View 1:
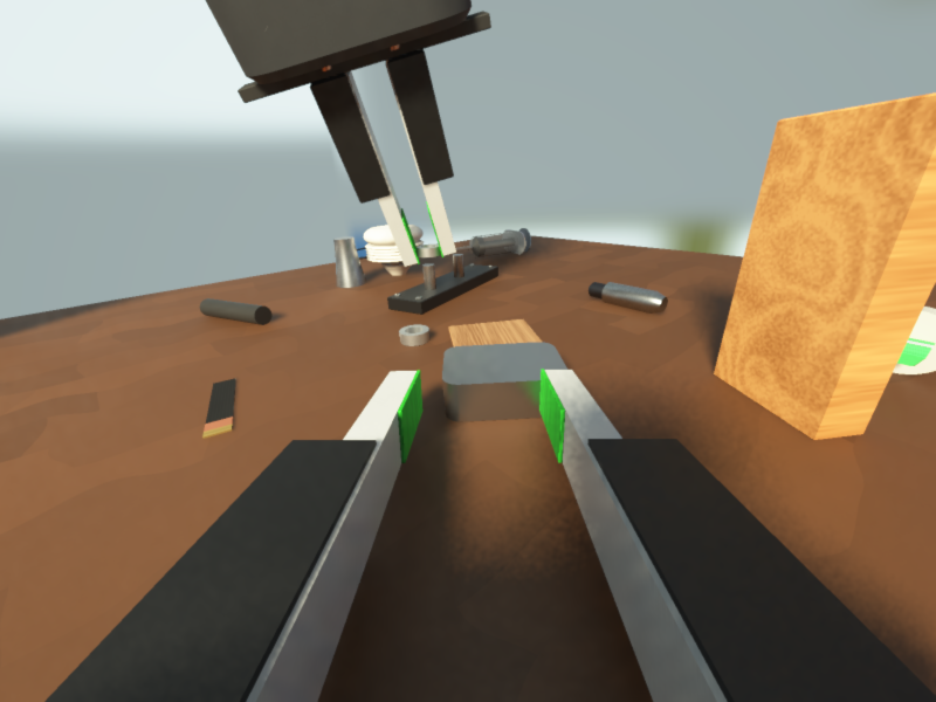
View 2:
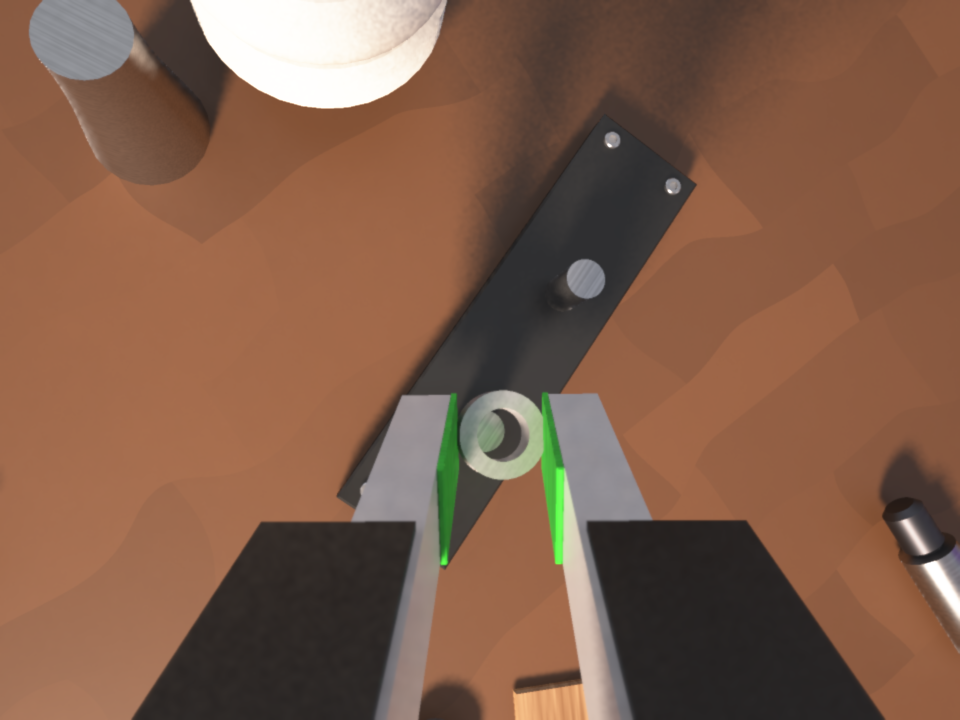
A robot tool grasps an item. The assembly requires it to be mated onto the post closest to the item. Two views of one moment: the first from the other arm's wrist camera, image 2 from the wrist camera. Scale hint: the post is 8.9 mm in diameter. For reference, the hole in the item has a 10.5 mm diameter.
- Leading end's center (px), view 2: [496, 433]
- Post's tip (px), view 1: [428, 264]
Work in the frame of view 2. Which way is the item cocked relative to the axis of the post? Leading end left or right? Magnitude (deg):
0.0°
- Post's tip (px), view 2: [484, 431]
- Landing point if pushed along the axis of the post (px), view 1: [430, 264]
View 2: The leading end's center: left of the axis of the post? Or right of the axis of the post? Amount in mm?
Right, 1 mm
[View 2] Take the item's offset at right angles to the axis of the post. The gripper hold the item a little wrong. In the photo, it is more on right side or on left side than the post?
Right side
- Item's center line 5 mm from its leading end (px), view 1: [428, 248]
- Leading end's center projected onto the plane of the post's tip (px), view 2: [490, 433]
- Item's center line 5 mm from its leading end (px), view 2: [501, 434]
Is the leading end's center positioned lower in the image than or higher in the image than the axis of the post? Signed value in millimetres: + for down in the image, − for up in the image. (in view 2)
0
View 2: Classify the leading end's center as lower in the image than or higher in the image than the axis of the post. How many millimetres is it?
0 mm
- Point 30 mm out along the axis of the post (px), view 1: [424, 222]
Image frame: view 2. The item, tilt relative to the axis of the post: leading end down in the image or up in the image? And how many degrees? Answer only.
Up, 1.2°
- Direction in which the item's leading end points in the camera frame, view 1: [0.05, 0.90, 0.44]
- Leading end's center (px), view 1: [429, 255]
